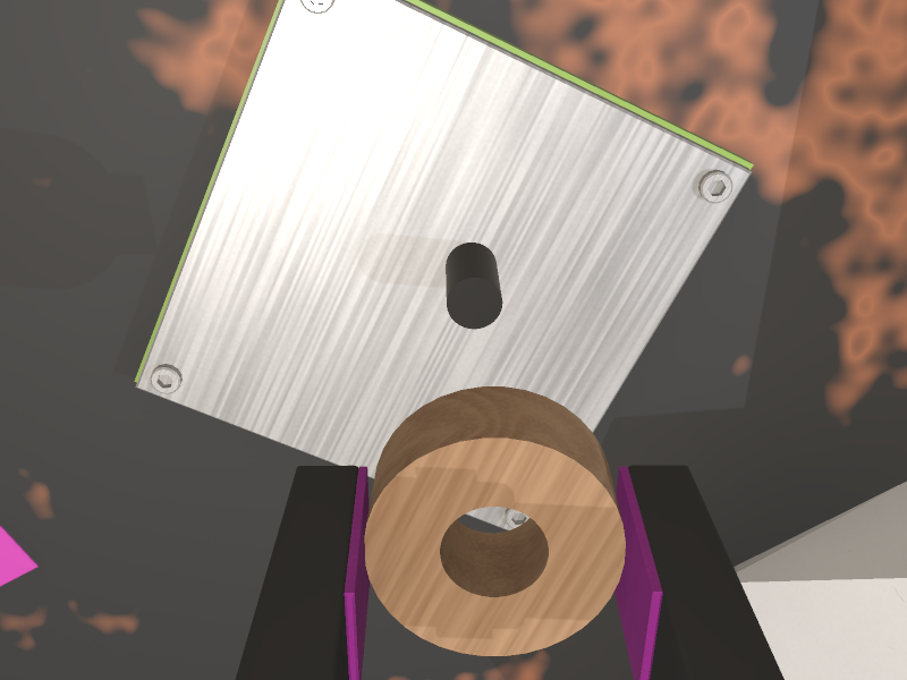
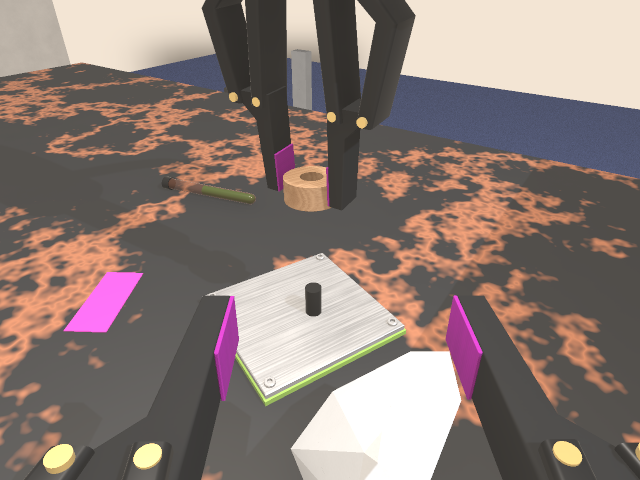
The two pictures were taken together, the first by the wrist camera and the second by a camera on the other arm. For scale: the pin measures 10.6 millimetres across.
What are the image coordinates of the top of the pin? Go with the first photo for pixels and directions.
(474, 303)

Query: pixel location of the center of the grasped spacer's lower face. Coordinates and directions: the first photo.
(492, 491)

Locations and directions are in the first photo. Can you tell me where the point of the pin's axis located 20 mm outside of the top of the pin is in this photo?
(478, 349)

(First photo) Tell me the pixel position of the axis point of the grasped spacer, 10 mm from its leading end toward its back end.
(493, 535)

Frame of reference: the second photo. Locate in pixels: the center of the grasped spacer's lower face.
(312, 199)

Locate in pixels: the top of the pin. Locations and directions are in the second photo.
(313, 287)

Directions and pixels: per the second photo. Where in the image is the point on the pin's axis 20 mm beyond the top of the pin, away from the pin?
(313, 261)

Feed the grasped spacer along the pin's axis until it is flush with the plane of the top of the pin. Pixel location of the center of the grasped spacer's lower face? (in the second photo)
(313, 287)

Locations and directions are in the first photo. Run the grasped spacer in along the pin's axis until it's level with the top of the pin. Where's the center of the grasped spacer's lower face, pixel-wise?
(475, 304)

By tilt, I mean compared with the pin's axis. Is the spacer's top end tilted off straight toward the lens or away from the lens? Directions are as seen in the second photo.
Away from the lens, 3 degrees.

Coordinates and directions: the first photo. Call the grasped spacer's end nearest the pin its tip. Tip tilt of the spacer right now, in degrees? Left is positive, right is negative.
-2°

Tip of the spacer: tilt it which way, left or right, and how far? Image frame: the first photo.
2° to the left
